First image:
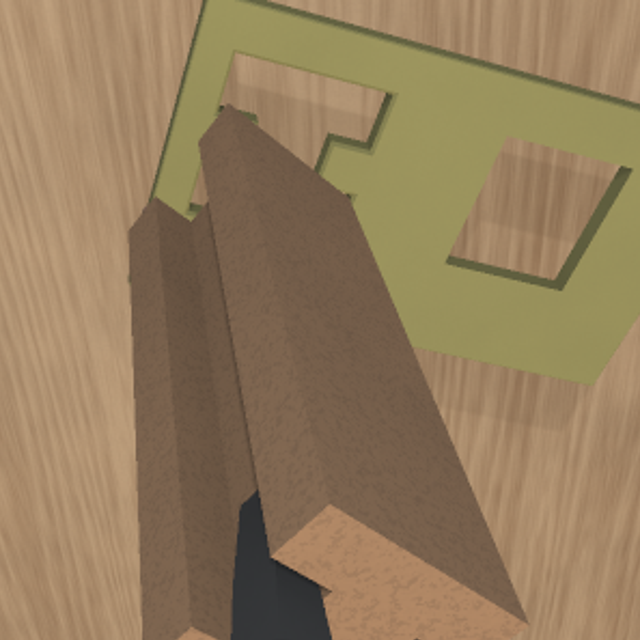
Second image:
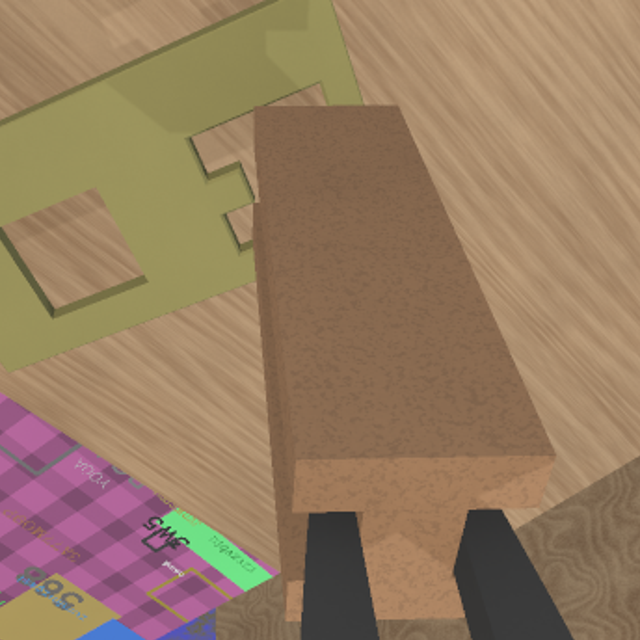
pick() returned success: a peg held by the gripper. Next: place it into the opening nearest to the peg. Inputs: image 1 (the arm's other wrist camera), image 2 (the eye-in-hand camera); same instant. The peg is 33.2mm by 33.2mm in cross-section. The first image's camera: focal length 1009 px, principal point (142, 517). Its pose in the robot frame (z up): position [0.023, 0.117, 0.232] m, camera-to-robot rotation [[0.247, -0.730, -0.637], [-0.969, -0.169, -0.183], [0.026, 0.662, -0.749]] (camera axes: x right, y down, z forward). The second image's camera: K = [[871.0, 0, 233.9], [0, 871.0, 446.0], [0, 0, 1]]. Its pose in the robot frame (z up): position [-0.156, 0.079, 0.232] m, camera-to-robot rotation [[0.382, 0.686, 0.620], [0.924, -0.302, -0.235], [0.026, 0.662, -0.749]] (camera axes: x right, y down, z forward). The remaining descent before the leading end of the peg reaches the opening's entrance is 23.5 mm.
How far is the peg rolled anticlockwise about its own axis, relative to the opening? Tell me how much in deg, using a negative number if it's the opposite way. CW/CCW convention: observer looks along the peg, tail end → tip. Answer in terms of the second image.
-22
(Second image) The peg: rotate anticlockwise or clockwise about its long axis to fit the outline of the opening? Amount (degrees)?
22 deg anticlockwise
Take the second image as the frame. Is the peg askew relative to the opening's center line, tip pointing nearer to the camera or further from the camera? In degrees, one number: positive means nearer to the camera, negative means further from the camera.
0
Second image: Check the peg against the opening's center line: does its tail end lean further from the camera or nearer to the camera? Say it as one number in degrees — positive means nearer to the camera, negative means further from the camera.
0
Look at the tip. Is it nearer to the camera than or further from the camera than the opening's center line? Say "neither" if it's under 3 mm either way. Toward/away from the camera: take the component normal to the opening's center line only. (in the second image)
nearer
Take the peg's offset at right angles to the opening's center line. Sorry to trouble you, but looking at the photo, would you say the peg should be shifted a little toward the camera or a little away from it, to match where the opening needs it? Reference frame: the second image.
away
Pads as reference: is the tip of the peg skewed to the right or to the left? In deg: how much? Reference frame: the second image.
0 deg
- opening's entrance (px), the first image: (287, 156)
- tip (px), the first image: (237, 214)
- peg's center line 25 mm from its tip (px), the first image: (250, 271)
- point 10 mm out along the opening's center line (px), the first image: (293, 174)
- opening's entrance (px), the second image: (277, 174)
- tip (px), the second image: (321, 174)
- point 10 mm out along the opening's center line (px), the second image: (279, 190)
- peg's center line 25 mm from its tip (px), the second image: (332, 222)
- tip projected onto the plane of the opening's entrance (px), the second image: (312, 136)
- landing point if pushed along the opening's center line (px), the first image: (228, 169)
